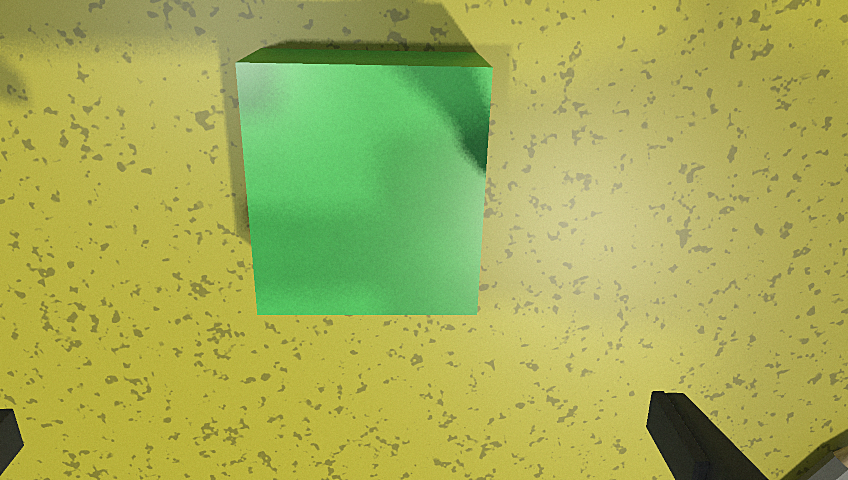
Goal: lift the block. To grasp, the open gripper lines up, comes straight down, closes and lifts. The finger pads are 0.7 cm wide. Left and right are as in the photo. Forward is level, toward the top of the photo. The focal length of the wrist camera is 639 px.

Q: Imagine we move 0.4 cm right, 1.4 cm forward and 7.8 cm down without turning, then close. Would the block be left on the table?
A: No
